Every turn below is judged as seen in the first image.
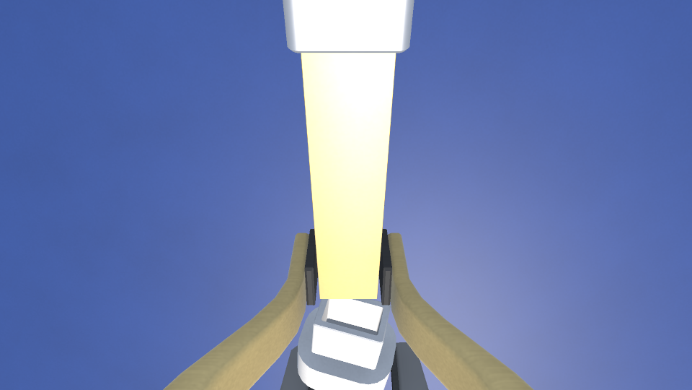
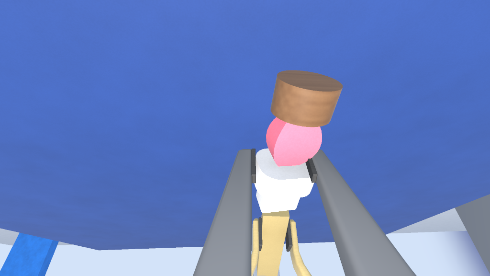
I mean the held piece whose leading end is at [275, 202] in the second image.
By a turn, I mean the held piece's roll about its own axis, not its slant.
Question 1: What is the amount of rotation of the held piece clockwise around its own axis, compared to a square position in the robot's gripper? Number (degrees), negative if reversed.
14

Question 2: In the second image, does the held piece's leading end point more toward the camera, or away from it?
away
